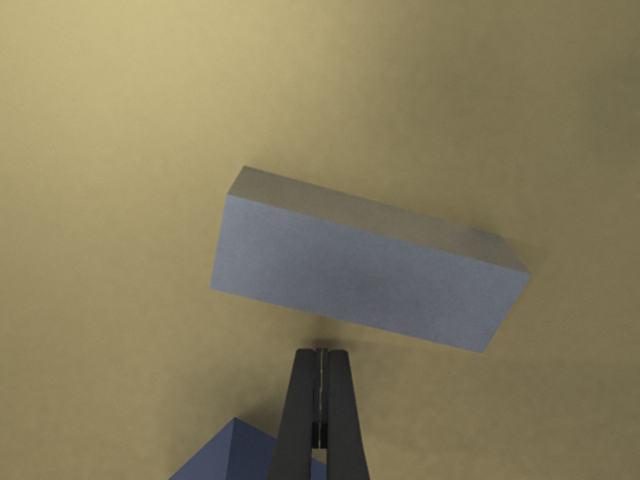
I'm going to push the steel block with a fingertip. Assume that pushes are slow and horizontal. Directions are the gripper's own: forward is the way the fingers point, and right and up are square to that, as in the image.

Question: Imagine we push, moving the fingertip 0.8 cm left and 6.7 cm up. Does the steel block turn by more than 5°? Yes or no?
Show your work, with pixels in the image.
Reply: The push goes from (321, 360) to (298, 174).
In the image, it goes mostly up.
The center of mass is at (364, 260). Projected to the push's height, it's at (363, 251).
The push's line passes left of the center of mass.
Pushing up, left of the center of mass, turns it clockwise.
Answer: Yes

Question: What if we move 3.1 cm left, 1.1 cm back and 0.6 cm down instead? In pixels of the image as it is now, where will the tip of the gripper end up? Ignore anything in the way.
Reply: (226, 395)
